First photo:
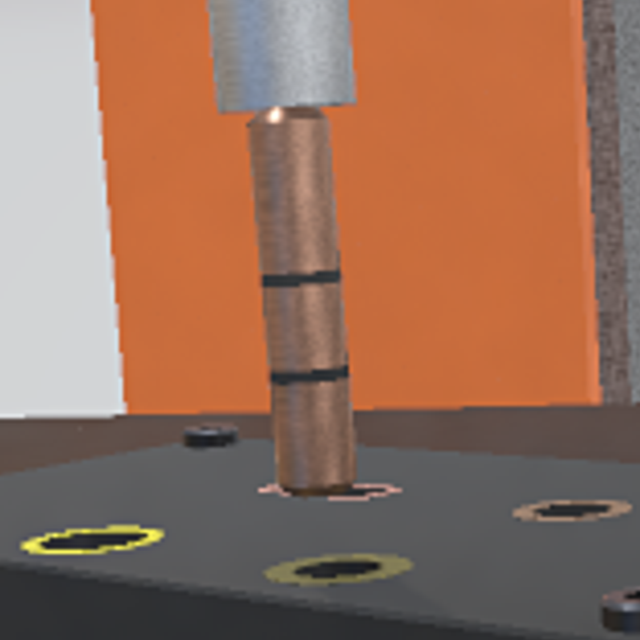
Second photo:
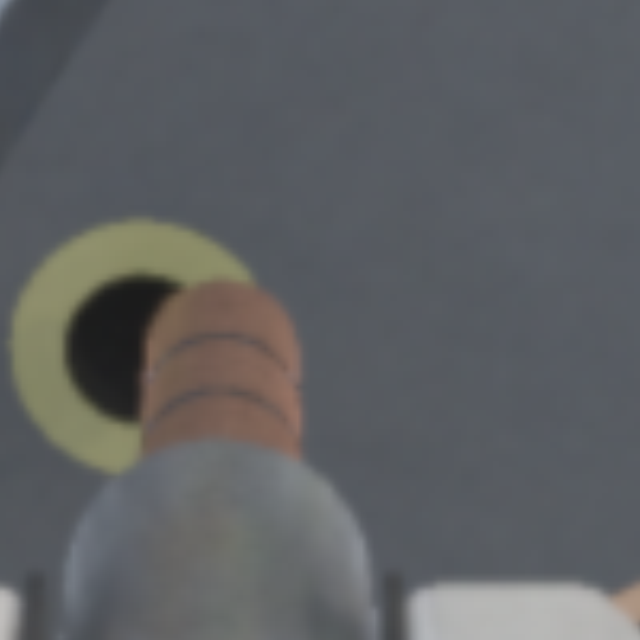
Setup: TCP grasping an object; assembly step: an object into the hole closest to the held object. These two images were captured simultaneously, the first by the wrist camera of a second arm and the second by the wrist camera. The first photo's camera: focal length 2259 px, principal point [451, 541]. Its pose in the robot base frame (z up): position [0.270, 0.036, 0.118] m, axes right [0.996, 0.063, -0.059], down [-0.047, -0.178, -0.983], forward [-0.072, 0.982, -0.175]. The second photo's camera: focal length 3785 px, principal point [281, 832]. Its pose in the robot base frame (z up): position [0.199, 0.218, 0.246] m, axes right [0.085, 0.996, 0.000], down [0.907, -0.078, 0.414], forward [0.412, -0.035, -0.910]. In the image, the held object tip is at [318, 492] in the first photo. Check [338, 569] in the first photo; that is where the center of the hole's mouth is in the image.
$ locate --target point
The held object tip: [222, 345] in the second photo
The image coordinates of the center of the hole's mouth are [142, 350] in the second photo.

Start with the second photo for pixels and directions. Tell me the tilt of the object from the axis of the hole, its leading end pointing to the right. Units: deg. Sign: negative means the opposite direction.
0

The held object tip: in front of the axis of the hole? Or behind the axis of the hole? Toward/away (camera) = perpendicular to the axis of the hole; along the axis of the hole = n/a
In front

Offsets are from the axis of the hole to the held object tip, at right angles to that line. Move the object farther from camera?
Yes

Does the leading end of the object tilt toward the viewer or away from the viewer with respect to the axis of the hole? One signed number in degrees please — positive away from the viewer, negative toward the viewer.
1

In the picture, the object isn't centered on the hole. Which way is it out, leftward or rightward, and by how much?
Rightward, 3 mm

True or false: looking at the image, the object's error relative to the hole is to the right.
True
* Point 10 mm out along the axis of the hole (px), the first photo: [329, 442]
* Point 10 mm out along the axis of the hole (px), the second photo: [134, 421]
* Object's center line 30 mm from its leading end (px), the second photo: [218, 584]
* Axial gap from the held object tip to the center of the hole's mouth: 6 mm
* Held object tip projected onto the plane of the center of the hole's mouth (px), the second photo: [224, 308]
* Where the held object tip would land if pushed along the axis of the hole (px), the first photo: [323, 561]

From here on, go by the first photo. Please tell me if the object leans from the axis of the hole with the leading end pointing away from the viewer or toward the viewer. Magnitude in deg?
Toward, 1 degree
